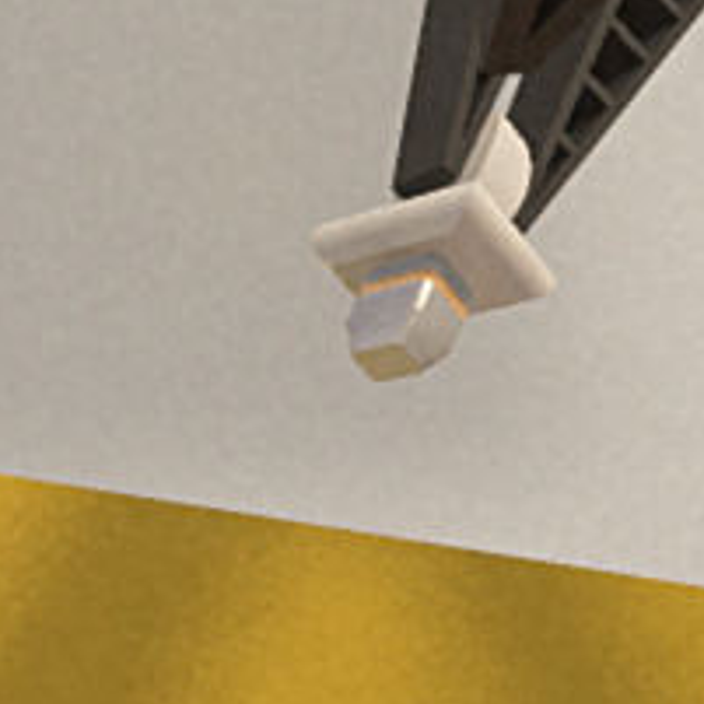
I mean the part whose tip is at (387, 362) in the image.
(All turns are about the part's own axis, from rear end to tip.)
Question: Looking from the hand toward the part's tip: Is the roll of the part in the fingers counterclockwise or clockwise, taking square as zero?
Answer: Counterclockwise
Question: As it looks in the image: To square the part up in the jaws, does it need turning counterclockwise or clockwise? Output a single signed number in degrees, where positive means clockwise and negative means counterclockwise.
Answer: -8
